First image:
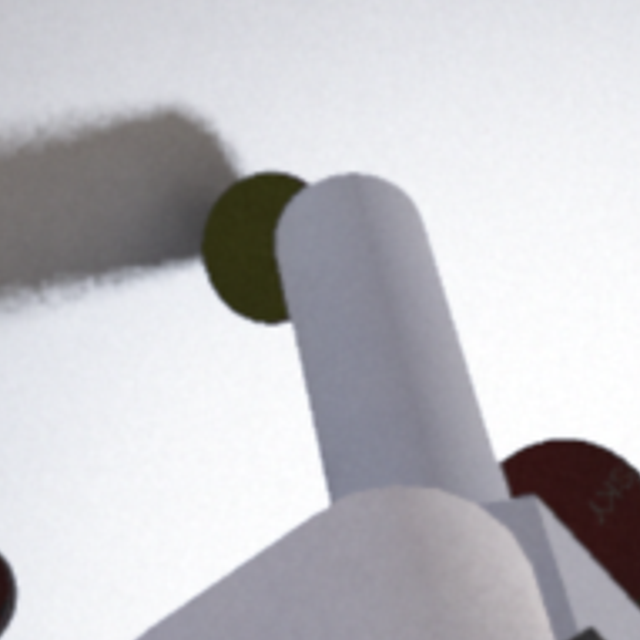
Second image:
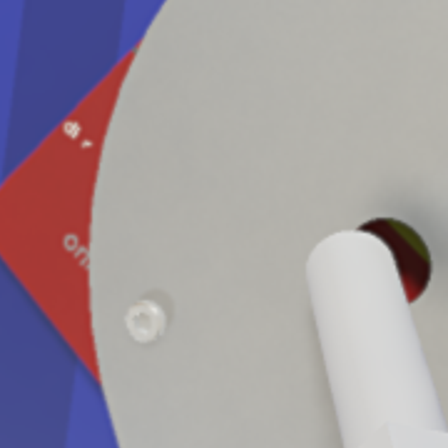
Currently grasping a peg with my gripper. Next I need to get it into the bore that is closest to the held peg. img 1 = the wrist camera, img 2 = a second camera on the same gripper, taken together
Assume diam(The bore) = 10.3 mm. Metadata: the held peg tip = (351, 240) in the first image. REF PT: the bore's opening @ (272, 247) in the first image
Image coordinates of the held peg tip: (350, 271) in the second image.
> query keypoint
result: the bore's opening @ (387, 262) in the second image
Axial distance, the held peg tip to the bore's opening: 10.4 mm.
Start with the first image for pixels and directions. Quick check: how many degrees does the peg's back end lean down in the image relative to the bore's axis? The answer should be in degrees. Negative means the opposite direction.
28

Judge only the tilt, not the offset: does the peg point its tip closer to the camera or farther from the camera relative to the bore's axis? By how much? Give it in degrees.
13° farther

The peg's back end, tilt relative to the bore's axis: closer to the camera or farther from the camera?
Closer

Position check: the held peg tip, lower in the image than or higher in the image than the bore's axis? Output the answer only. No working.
Higher

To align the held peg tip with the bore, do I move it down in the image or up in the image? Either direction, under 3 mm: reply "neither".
neither

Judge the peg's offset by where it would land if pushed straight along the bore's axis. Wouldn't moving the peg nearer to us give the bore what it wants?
Yes

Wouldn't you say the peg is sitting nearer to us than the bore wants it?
No
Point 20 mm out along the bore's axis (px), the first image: (402, 268)
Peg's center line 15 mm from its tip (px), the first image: (383, 365)
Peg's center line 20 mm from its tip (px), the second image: (377, 372)
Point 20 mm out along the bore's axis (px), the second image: (330, 301)
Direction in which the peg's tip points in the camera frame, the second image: [0.00, -0.28, 0.96]
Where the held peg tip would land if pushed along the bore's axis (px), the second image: (378, 252)
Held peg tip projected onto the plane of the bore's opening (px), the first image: (286, 231)
